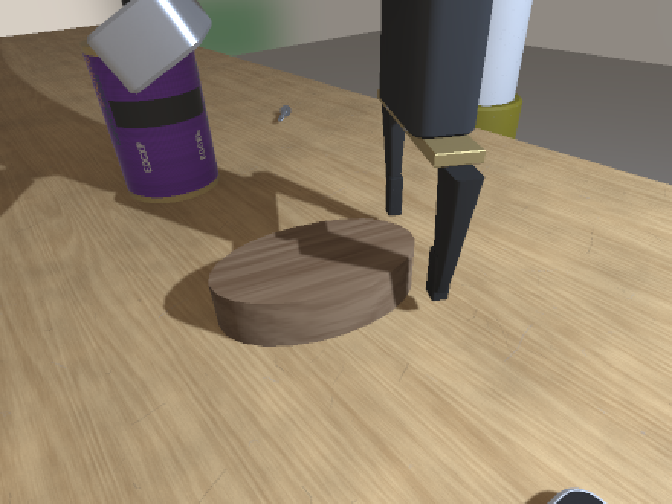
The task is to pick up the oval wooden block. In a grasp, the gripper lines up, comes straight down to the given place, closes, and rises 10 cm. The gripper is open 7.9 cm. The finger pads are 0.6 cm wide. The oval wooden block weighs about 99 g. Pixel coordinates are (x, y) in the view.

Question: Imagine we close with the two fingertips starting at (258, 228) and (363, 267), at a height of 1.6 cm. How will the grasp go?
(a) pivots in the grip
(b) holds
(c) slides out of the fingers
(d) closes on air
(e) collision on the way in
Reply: e
